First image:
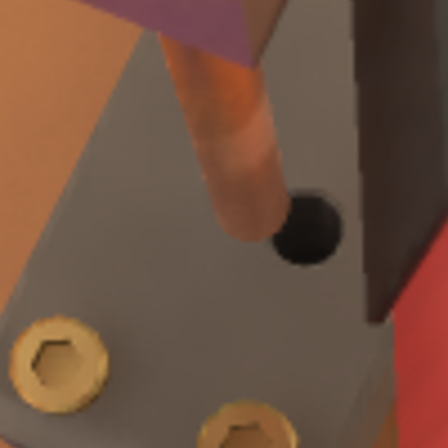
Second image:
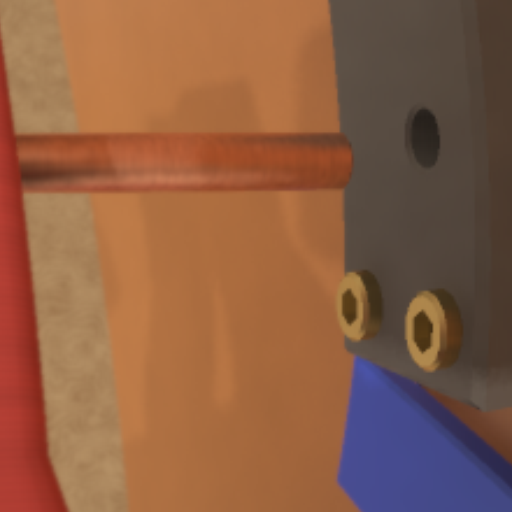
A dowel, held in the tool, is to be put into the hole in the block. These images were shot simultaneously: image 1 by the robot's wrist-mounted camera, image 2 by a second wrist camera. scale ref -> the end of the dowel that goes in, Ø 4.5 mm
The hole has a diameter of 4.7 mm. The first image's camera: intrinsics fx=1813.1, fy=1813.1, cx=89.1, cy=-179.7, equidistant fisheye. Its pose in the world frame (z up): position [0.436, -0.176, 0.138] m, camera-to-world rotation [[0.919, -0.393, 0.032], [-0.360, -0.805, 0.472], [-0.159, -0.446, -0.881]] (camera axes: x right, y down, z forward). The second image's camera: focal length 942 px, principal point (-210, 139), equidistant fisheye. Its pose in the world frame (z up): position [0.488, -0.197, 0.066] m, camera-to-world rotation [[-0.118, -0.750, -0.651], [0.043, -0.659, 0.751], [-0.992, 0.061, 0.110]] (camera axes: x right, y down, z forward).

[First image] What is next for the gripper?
Tilt the dowel's tail end 4 degrees down in the image, pivoting on its tip. Move the dowel 3 mm right. Then guide it straight in.
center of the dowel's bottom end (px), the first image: (252, 207)
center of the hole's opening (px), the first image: (305, 228)
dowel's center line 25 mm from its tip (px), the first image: (210, 47)
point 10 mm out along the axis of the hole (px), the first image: (297, 188)
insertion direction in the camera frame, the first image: [0.16, 0.45, 0.88]
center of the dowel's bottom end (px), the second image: (343, 161)
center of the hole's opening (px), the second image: (421, 138)
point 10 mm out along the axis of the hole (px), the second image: (314, 146)
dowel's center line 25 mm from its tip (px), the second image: (40, 163)
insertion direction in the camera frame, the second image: [0.99, -0.06, -0.11]
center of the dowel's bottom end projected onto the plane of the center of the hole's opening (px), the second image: (406, 155)
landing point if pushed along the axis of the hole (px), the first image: (259, 231)
